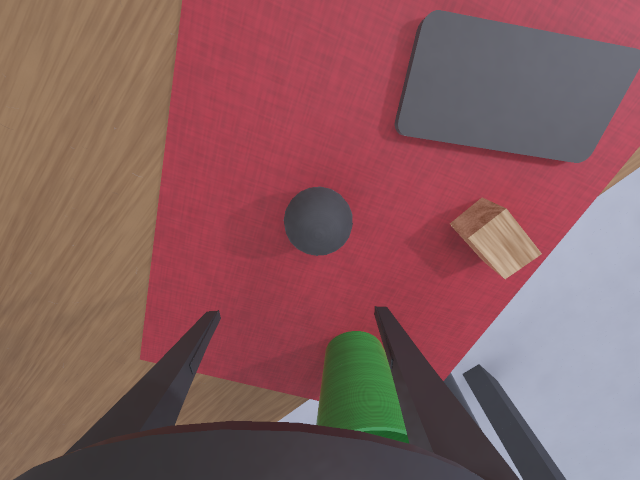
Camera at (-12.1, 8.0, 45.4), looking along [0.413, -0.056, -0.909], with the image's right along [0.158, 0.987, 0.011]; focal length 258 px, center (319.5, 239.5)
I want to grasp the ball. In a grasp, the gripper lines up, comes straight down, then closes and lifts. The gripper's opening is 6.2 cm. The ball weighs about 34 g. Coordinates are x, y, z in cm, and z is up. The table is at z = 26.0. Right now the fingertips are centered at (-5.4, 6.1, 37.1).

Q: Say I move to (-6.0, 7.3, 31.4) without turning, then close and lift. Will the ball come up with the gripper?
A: No

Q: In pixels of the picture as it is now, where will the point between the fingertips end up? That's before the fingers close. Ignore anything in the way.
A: (322, 236)
